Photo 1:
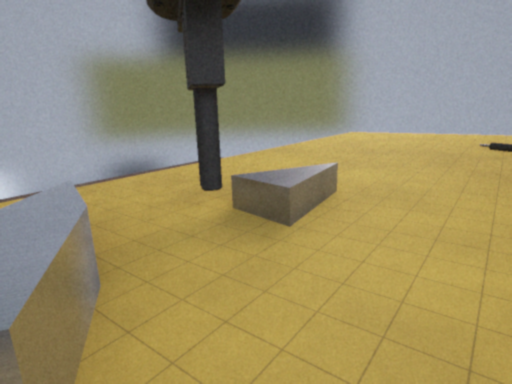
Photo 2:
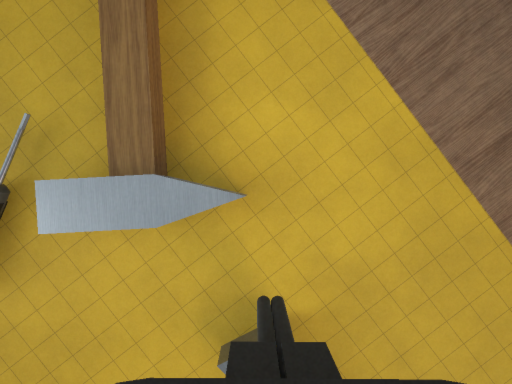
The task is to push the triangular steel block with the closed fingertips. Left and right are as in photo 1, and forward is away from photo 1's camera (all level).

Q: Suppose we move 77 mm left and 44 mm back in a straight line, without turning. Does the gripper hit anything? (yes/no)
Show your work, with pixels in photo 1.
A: Path of the gripper's tip: (211, 187) to (18, 217)
Height above the table: 16 mm to 16 mm
After 60 mm, a finger hits the hammer at (71, 182).
Answer: yes
